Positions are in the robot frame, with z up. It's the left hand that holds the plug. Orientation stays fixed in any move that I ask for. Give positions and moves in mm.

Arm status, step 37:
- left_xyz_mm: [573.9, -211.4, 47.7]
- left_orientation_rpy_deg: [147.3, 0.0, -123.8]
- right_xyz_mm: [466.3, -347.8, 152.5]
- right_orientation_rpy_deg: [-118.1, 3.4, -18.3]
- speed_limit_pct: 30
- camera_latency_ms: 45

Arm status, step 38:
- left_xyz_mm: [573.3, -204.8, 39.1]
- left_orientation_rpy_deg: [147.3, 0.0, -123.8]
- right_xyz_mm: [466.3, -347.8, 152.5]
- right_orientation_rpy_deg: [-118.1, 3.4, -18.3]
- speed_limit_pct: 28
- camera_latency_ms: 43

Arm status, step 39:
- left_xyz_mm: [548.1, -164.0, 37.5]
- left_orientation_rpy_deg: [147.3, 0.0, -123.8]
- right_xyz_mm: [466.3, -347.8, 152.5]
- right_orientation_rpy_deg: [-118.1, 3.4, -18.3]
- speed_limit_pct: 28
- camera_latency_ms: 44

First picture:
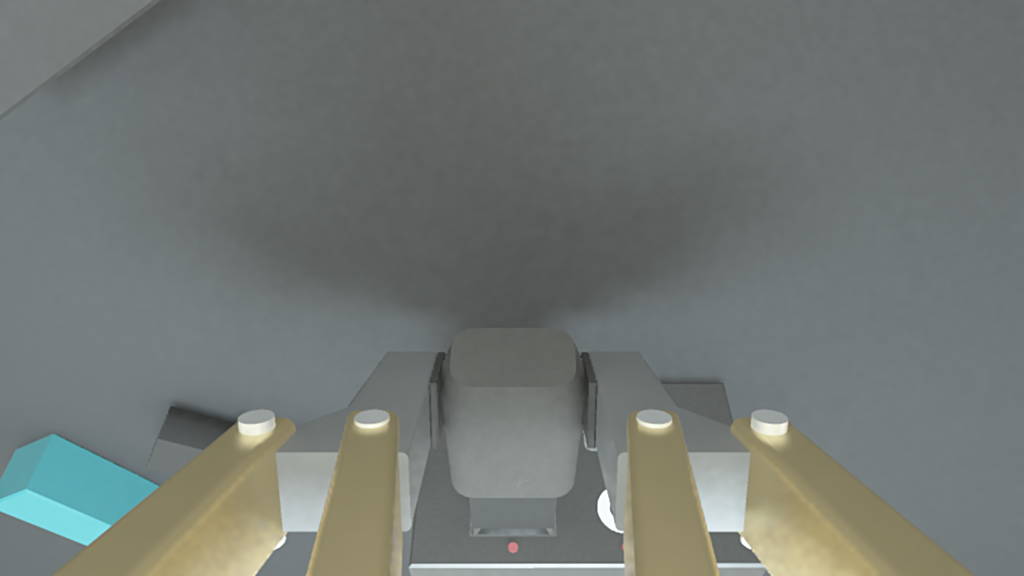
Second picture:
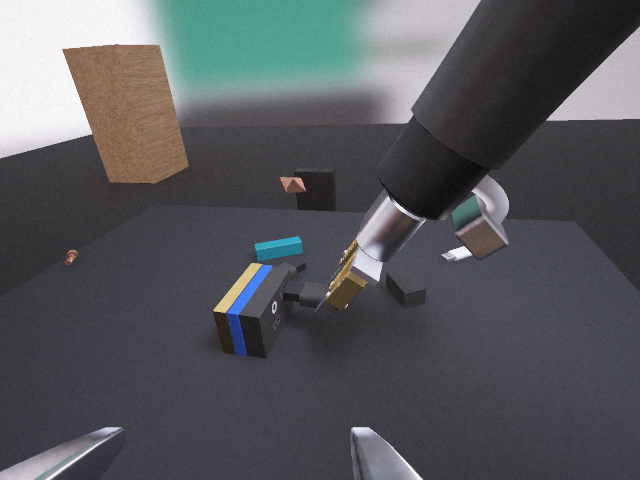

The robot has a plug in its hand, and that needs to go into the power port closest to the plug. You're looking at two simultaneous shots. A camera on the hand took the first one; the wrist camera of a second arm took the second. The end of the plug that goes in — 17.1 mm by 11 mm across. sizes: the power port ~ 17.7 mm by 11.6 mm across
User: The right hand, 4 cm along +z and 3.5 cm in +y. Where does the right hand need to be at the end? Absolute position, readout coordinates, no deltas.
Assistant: [466.3, -312.8, 192.5]
